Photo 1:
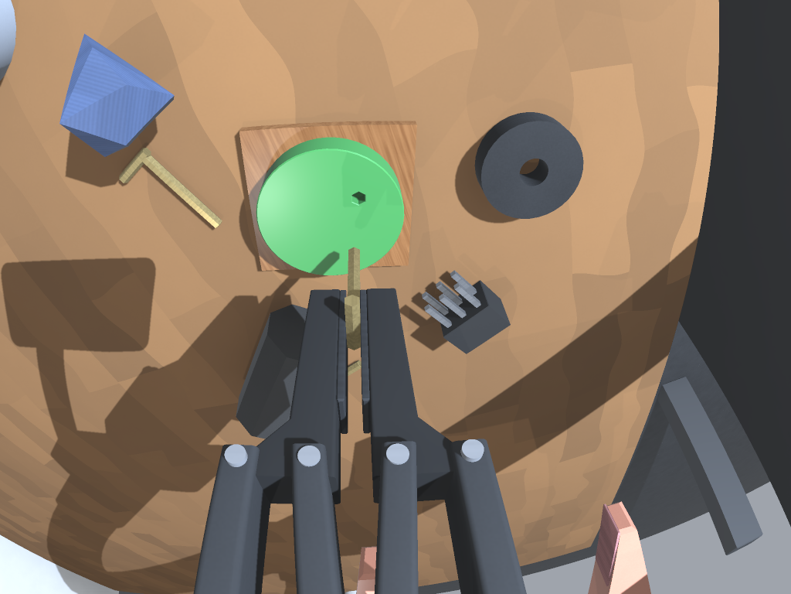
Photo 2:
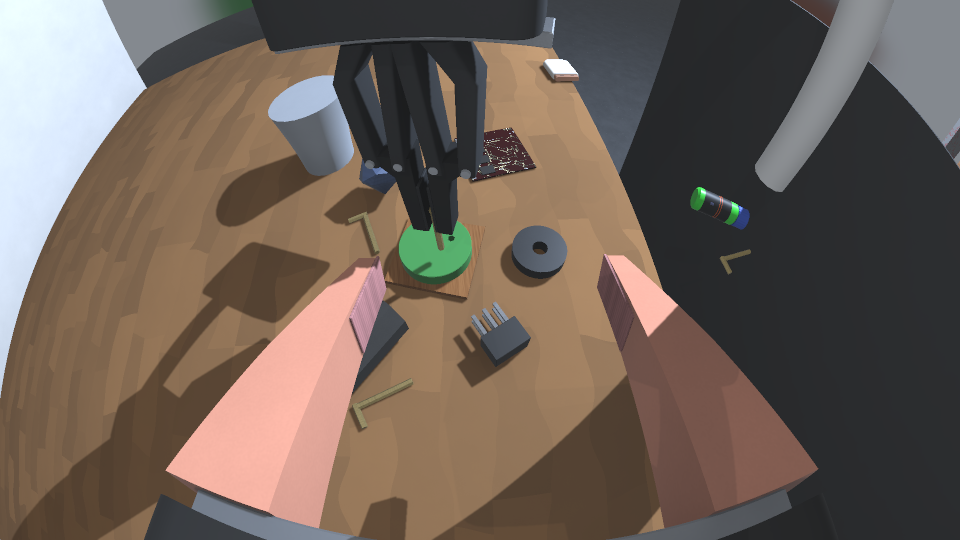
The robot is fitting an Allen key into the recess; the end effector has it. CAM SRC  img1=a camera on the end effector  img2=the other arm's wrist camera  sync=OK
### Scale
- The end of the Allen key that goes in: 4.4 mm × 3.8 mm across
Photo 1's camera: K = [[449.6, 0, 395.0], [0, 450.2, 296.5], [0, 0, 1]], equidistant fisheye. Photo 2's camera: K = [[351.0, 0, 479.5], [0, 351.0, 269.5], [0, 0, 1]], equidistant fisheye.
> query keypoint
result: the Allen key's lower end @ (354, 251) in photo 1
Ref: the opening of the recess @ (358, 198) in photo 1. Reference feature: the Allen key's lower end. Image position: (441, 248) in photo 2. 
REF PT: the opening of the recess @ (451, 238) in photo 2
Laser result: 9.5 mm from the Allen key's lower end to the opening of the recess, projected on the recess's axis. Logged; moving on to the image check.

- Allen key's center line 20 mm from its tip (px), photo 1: (353, 290)
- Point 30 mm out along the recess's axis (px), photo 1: (361, 250)
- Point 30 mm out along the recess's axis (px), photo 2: (447, 211)
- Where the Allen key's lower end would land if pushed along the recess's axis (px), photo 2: (442, 255)
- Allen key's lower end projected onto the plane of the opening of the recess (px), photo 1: (353, 236)

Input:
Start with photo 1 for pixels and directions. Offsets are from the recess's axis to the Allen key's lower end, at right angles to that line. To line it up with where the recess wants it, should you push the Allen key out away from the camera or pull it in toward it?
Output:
Pull in

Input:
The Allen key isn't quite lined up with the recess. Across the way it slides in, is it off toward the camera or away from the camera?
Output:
away

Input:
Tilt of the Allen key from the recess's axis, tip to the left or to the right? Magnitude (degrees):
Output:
1° right

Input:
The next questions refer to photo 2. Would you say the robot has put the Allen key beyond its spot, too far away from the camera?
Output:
No

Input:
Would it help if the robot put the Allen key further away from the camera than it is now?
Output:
Yes
